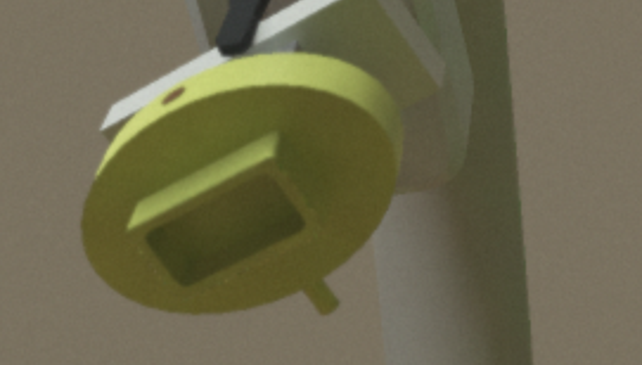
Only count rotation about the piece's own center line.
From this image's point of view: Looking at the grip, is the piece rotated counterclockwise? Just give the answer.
Yes
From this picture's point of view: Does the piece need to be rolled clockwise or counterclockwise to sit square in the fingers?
Clockwise
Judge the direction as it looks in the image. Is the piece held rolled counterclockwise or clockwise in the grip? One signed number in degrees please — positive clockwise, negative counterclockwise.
-19
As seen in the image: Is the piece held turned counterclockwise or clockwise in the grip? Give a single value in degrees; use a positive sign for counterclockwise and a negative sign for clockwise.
19
